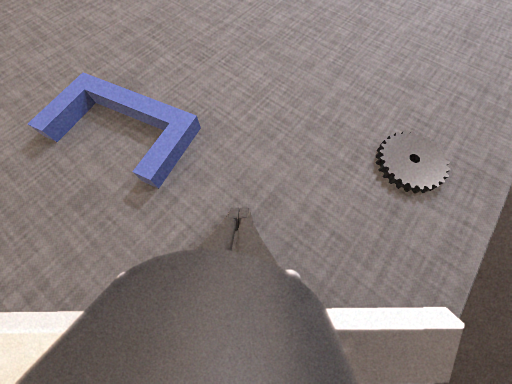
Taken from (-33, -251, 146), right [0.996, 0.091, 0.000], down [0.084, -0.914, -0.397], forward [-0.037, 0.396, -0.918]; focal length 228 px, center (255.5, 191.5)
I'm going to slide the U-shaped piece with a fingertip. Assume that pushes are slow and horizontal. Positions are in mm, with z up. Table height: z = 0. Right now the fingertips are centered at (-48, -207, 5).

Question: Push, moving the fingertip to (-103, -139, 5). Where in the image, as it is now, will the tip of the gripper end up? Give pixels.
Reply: (179, 123)

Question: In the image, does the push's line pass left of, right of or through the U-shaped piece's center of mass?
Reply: Right of it

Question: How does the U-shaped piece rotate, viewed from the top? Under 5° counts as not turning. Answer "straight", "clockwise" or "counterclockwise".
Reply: counterclockwise

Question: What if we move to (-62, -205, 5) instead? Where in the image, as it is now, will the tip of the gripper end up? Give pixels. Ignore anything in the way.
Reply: (219, 209)

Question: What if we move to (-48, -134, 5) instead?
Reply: (251, 123)
